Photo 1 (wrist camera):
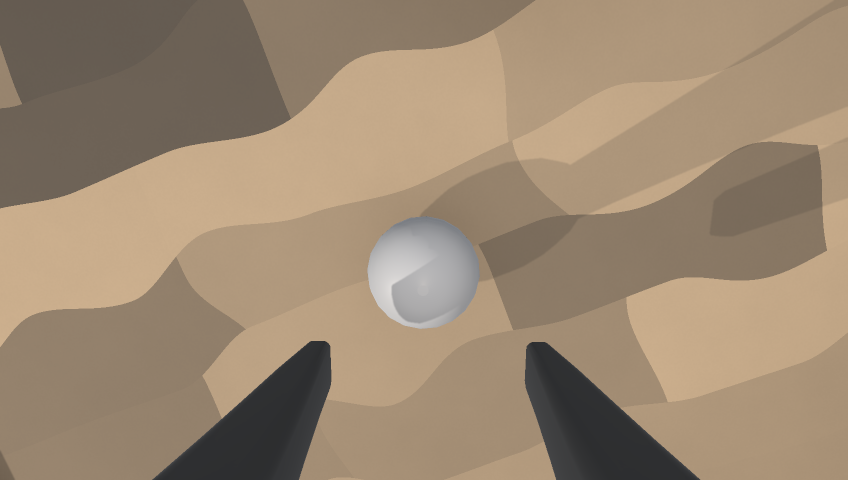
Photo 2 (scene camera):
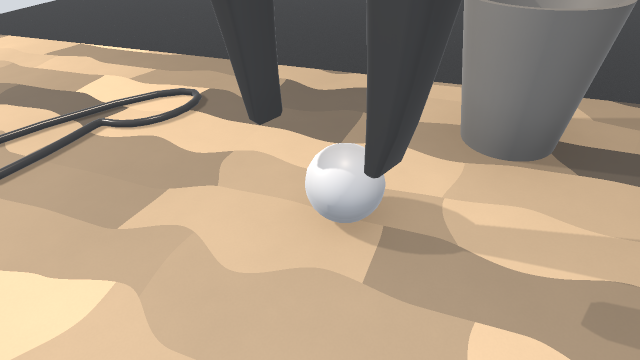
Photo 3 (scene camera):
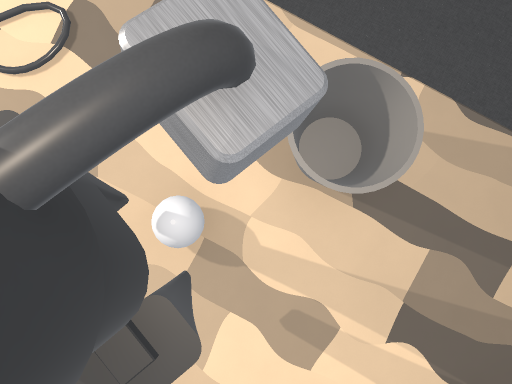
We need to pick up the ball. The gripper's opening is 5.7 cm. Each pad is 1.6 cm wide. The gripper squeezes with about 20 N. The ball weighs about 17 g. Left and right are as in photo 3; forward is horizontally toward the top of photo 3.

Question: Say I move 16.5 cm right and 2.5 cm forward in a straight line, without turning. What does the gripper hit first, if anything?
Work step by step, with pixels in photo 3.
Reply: Path of the gripper's tip: (148, 242) to (403, 204)
Height above the table: 5.0 cm to 5.0 cm
After 10.9 cm, a finger hits the cup at (300, 163).
Answer: The cup
